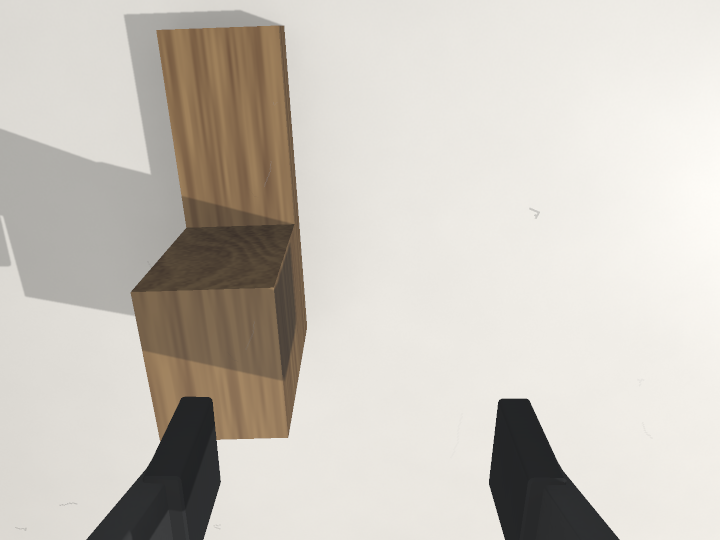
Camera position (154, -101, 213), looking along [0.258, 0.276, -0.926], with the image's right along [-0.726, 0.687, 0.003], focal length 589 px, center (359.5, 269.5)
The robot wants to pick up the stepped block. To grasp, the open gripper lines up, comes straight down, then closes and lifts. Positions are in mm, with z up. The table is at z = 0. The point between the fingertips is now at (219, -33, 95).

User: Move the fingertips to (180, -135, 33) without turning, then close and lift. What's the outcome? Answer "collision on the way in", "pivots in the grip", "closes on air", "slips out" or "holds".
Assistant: closes on air
